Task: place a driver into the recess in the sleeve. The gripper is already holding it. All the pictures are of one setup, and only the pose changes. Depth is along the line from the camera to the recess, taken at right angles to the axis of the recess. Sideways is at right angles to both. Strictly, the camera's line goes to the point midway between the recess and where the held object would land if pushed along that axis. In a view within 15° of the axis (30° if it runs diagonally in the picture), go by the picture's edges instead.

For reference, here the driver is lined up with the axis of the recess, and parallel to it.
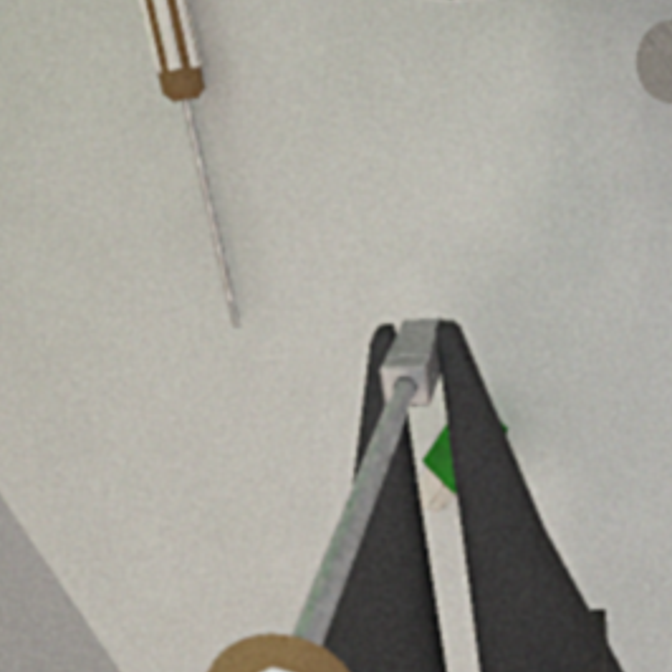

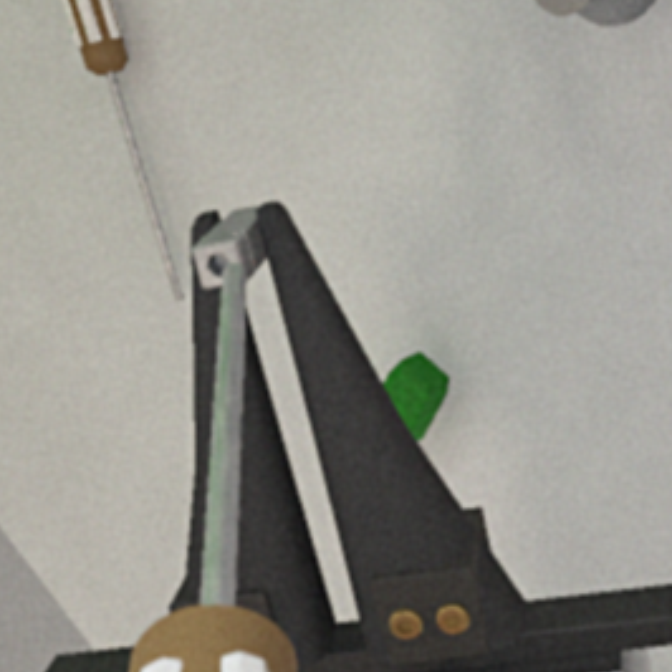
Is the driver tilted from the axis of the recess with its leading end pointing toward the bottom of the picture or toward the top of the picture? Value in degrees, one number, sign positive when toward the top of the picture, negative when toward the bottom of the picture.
10

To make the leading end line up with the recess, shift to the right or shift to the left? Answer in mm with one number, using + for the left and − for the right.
3

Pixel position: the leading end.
(234, 271)

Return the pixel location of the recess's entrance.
(219, 265)

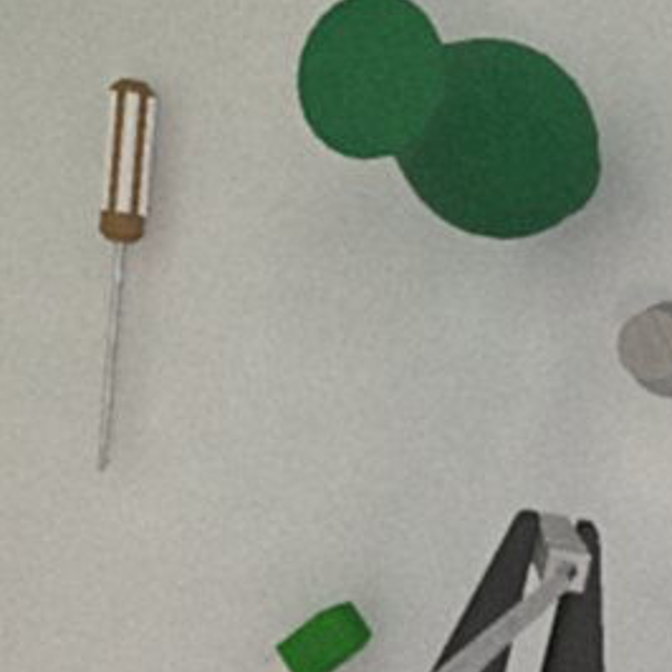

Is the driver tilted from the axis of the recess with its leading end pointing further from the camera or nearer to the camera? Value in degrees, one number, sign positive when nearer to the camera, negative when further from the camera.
-15

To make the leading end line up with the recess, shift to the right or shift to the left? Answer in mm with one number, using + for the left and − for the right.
-1

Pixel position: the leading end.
(560, 582)

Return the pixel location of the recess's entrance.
(566, 572)

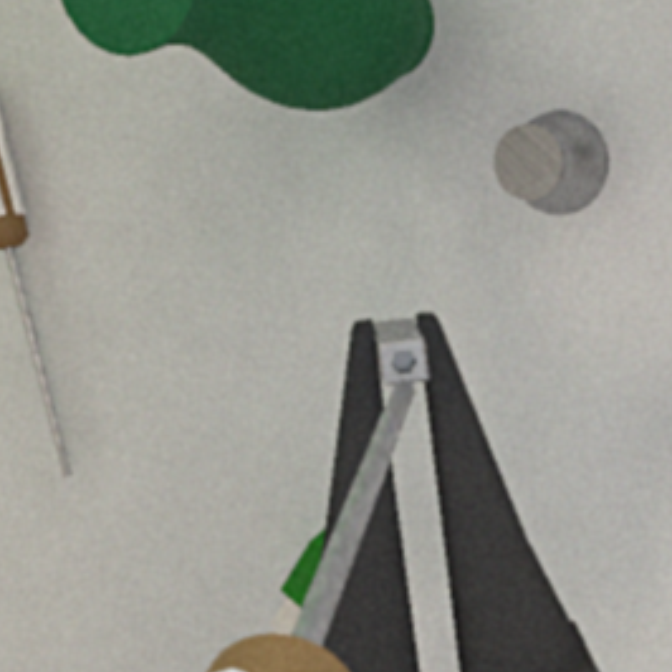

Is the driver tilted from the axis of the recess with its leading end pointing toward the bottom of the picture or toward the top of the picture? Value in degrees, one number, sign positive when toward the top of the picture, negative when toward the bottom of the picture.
10

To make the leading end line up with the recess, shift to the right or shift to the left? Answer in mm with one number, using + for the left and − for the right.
0

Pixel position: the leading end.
(404, 388)

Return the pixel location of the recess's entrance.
(404, 362)

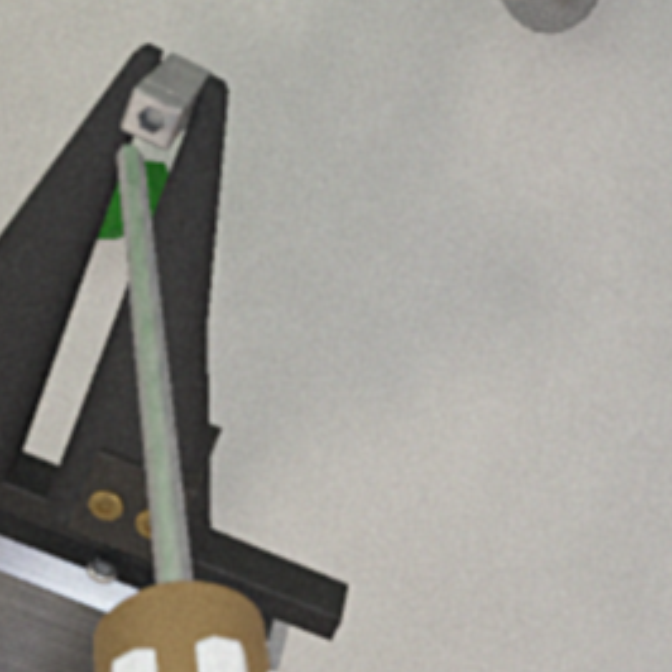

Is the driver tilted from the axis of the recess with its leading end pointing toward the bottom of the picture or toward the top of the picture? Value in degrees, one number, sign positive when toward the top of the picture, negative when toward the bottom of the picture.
15

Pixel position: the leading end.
(130, 154)

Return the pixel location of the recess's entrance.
(150, 120)

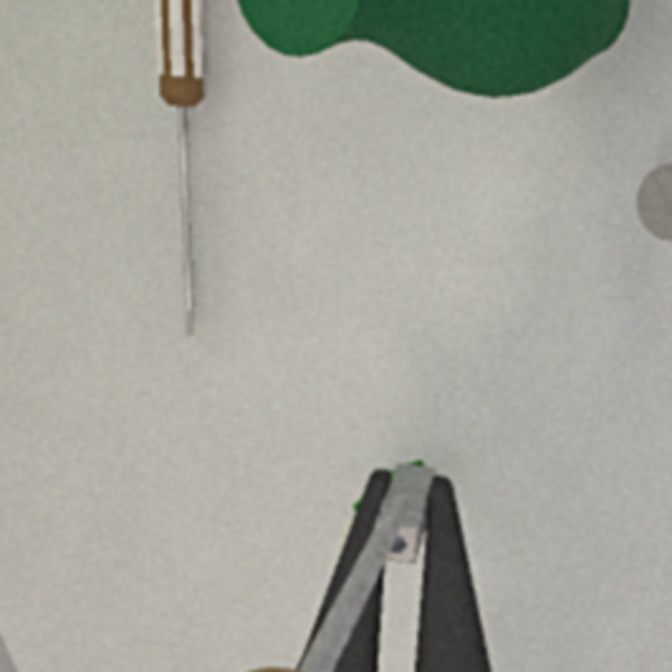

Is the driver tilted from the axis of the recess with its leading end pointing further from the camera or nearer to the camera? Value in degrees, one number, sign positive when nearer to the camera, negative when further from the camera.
-10

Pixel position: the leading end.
(400, 503)

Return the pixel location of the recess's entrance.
(395, 544)

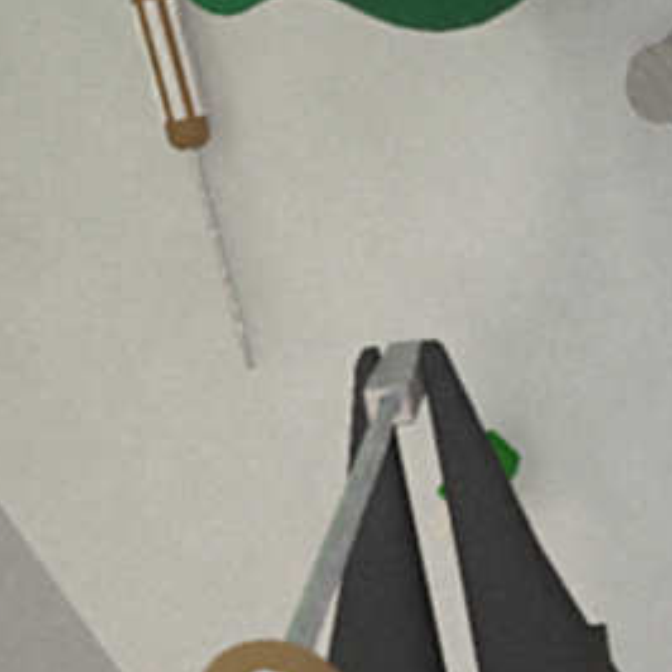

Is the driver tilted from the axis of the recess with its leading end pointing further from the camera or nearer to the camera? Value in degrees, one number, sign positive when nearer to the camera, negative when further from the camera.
-1

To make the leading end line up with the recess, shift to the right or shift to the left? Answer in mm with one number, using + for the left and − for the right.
0

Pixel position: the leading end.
(387, 409)

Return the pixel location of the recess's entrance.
(388, 407)

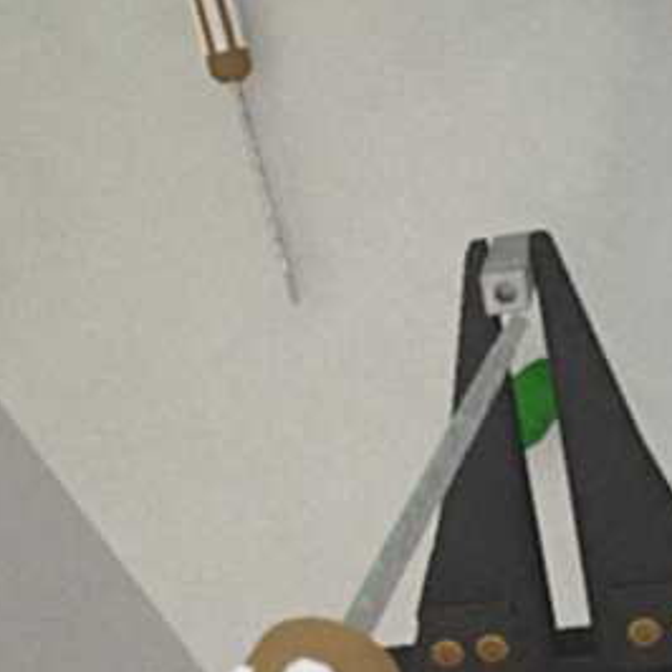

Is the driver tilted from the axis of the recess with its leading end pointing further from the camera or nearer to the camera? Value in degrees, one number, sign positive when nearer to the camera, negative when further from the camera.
7

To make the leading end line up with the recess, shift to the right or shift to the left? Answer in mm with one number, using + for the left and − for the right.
3

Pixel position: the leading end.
(518, 323)

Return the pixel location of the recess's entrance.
(505, 293)
